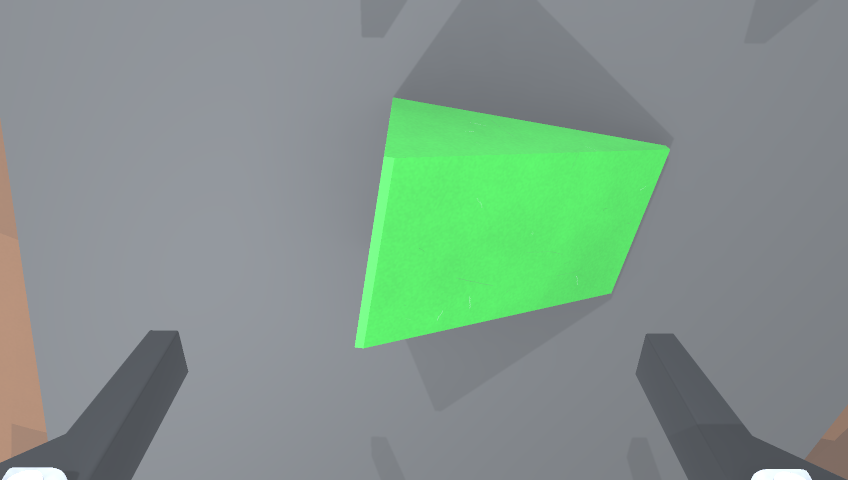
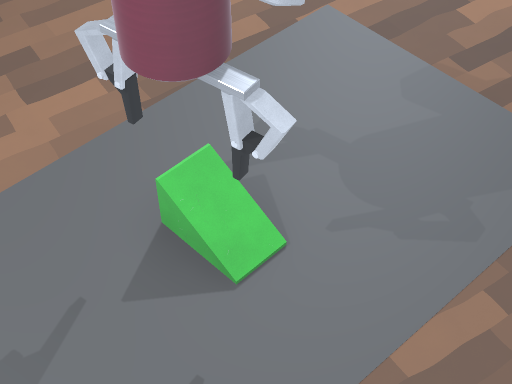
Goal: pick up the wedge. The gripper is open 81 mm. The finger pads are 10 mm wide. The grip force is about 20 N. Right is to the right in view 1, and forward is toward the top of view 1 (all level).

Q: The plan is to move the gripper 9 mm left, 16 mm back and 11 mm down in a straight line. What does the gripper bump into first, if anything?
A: Nothing
